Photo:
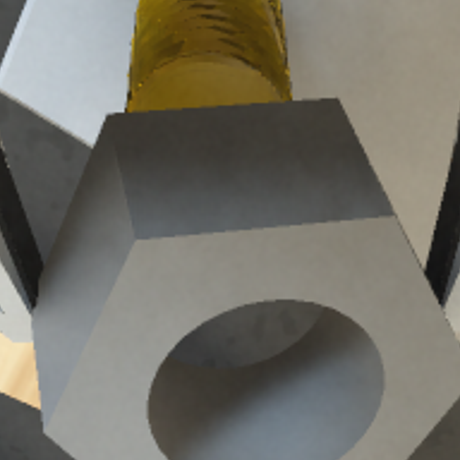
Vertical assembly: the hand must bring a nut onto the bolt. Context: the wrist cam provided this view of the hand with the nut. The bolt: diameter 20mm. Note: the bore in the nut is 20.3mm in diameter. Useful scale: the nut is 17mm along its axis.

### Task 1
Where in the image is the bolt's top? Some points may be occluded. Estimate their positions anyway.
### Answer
(211, 152)
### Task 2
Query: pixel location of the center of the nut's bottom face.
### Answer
(231, 280)
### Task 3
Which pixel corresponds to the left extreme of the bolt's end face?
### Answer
(128, 148)
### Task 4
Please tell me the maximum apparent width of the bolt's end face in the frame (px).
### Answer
172 px
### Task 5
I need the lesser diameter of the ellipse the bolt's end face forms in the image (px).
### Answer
159 px
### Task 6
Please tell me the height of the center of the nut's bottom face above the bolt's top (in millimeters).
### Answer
27 mm
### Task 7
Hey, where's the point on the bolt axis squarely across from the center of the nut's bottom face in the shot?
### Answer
(211, 286)
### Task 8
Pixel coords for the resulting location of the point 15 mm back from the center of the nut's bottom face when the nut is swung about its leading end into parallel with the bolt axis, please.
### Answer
(233, 378)
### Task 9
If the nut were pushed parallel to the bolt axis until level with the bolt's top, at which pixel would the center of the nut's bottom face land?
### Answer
(227, 146)
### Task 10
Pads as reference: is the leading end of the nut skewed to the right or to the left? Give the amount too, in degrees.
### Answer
left, 9 degrees
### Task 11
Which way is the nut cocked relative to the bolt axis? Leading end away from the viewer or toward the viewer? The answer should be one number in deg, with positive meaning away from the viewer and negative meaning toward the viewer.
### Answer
-4
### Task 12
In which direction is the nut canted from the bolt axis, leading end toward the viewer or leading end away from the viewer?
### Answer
toward
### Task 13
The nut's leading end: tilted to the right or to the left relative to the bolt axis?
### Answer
left
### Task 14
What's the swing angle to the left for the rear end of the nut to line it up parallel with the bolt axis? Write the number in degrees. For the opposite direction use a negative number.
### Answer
10
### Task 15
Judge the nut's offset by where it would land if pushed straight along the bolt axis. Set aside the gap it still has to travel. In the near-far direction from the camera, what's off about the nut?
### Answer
It's too near the camera.
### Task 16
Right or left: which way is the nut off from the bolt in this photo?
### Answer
It's off to the right.
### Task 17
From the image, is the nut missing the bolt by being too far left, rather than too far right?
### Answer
No
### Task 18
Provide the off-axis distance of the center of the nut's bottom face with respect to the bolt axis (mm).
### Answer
2 mm
